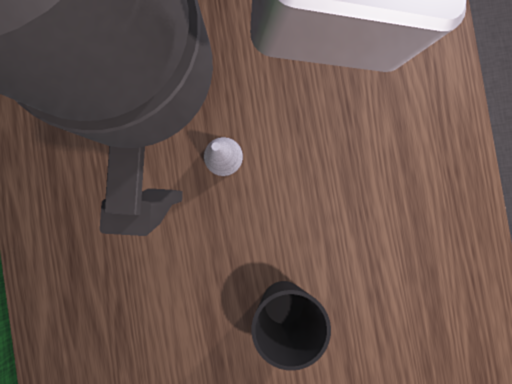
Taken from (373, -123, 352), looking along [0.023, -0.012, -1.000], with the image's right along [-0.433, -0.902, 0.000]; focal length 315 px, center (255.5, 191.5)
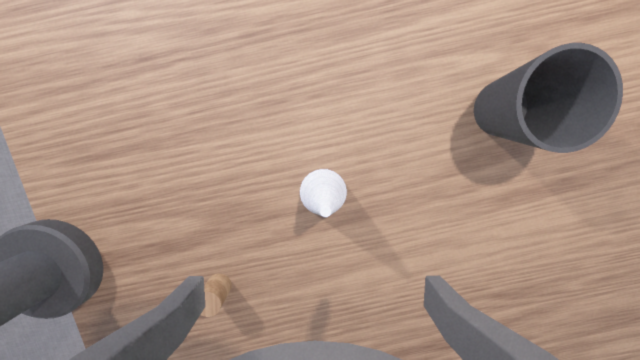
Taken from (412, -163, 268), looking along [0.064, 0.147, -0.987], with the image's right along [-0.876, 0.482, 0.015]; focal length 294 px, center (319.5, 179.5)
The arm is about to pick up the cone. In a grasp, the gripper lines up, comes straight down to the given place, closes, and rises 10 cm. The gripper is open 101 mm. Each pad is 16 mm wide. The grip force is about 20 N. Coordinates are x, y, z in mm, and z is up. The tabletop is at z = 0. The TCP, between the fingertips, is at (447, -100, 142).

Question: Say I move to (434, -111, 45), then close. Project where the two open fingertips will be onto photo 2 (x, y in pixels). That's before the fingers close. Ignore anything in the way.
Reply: (258, 205) and (388, 205)

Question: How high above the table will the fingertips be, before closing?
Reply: 45 mm

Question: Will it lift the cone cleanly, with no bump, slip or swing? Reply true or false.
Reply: true
